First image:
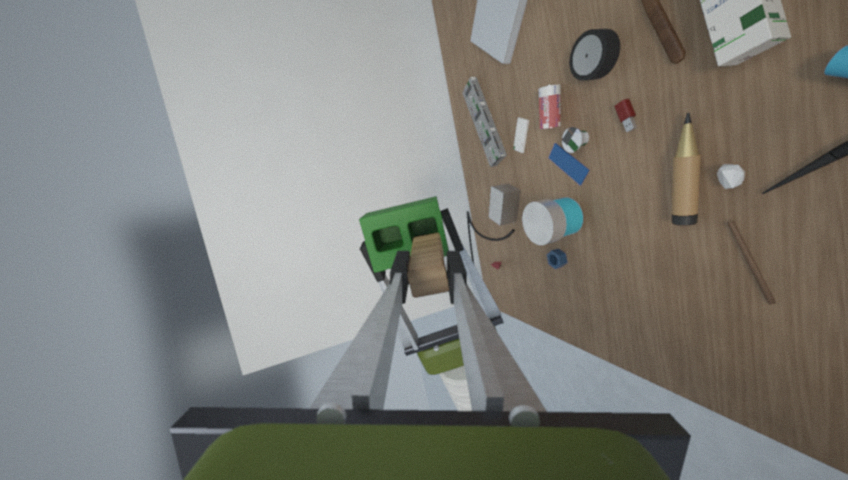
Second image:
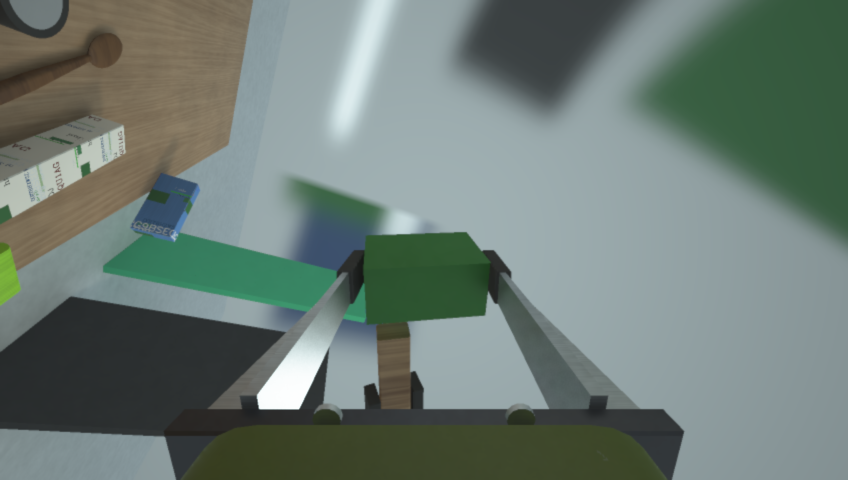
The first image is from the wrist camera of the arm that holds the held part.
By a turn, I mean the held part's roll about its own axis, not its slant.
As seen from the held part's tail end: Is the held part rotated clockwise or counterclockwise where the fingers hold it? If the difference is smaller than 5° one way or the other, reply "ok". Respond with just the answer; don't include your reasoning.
Counterclockwise

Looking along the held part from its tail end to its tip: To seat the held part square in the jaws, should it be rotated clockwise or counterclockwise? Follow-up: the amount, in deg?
12° clockwise

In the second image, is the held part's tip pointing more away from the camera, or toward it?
Toward

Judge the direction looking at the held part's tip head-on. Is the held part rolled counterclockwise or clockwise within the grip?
Clockwise
